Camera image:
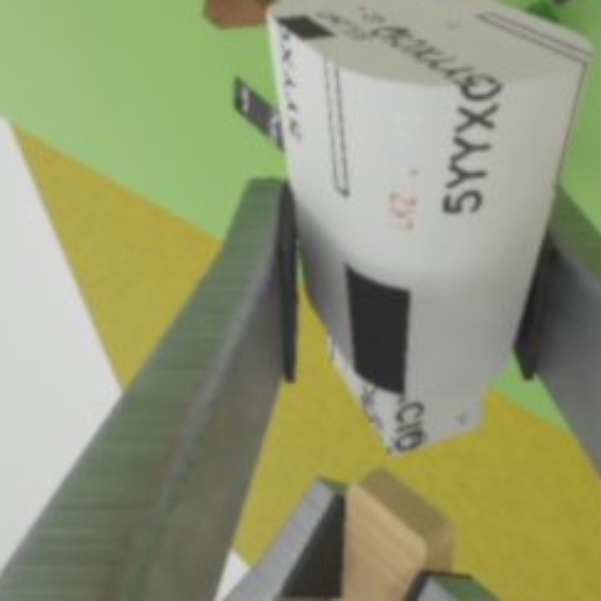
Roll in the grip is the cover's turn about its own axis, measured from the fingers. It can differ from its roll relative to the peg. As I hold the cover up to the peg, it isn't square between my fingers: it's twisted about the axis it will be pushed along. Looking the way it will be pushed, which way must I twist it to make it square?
Clockwise

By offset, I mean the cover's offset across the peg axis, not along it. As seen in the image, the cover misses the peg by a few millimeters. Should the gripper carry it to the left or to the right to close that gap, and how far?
To the right, 2.1 mm

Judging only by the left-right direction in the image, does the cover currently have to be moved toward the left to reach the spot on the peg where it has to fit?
No

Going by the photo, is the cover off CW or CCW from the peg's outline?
It's off 21° CW.

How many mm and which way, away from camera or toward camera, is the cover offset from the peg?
2.7 mm toward the camera.

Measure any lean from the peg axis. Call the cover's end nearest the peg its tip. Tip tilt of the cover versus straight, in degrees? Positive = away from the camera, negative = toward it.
+2°

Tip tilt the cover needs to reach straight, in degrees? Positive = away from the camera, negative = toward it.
-2°
